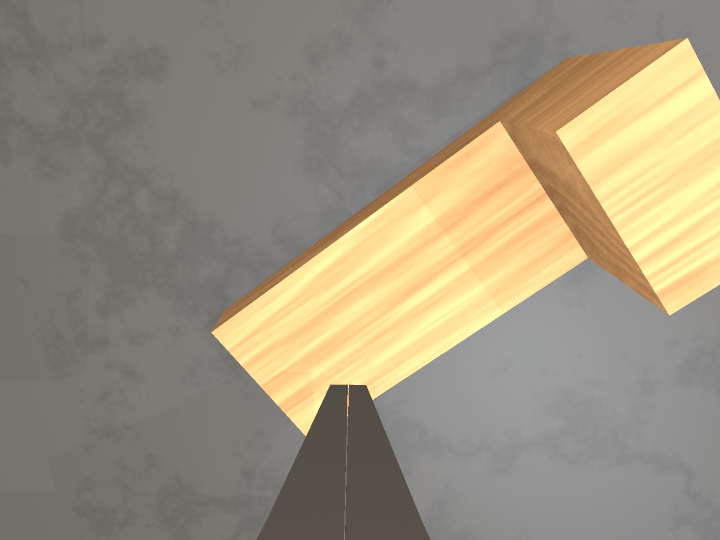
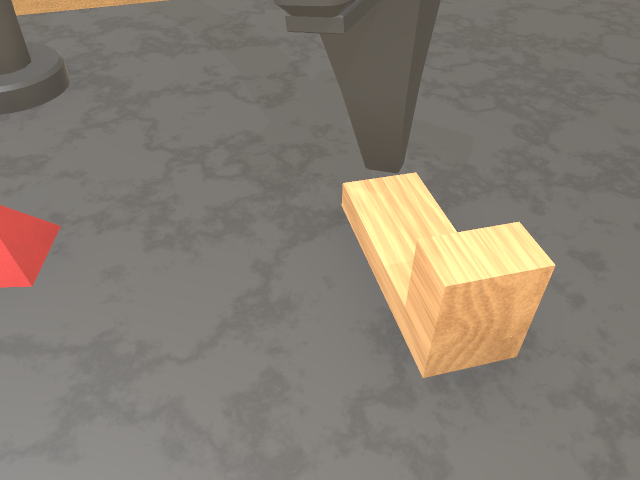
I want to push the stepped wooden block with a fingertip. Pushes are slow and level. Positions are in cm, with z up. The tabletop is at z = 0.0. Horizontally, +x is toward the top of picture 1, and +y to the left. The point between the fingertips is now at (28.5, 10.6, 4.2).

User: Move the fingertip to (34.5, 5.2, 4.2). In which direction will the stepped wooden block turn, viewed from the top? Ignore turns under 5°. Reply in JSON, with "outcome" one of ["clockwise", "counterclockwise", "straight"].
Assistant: {"outcome": "straight"}

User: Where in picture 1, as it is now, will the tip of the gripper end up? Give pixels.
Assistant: (591, 169)
